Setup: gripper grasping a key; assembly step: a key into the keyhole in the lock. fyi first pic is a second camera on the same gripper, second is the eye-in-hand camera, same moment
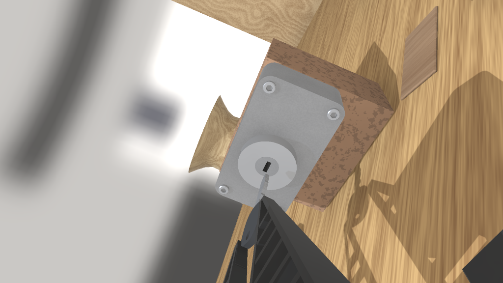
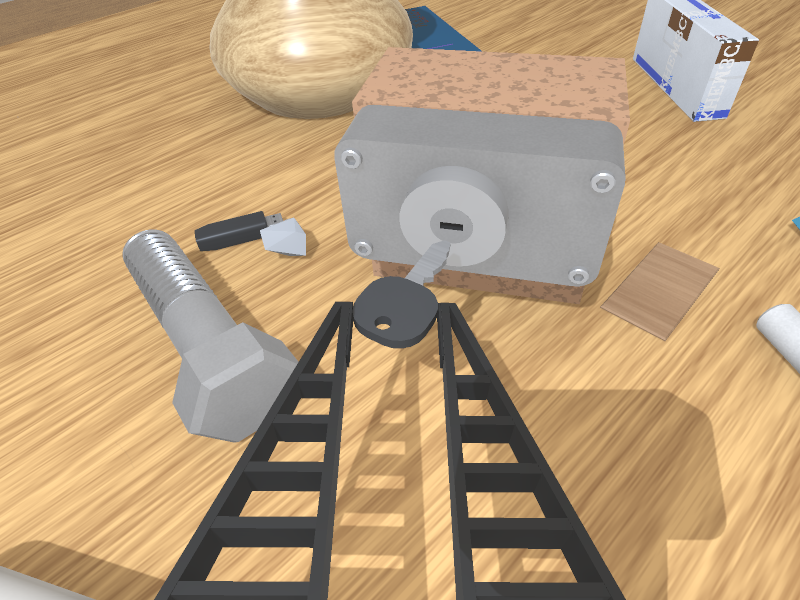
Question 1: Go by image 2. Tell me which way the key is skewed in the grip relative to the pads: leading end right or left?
Right

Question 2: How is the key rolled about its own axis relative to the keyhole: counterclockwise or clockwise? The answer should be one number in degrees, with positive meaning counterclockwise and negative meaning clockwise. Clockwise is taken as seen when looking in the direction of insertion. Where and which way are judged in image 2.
-4

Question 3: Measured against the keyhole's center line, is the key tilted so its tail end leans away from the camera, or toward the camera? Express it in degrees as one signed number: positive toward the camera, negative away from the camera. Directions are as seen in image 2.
-3

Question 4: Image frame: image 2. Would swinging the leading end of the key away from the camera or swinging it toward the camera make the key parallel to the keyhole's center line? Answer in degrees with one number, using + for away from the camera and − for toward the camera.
3

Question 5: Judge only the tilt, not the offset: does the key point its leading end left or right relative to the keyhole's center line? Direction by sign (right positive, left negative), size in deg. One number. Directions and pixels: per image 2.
16

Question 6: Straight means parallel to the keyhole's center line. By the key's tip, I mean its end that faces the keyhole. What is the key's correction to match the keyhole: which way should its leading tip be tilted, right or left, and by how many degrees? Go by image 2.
Left, 16 degrees

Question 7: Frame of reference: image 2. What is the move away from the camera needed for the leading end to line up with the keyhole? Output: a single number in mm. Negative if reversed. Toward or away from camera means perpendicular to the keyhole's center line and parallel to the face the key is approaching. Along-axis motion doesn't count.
-0.5

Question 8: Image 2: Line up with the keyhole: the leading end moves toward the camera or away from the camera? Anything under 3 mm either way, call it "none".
none
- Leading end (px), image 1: x=266, y=175
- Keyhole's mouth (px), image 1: x=266, y=166
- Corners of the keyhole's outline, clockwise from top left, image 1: x=267, y=161, x=271, y=162, x=266, y=172, x=262, y=170
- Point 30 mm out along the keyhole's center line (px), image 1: x=260, y=207
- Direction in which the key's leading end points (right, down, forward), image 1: [0.23, -0.70, 0.68]
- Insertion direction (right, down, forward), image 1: [0.14, -0.51, 0.85]
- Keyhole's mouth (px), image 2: x=451, y=226
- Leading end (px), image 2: x=447, y=244
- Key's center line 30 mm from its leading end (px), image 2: x=390, y=317
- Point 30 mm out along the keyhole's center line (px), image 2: x=428, y=303
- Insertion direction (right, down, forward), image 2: [0.24, -0.71, 0.67]
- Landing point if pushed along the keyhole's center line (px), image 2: x=452, y=227
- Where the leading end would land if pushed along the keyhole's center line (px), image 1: x=267, y=166

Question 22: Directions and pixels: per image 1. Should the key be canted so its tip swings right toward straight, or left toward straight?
Left

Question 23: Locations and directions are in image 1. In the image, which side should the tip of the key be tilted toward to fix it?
Left
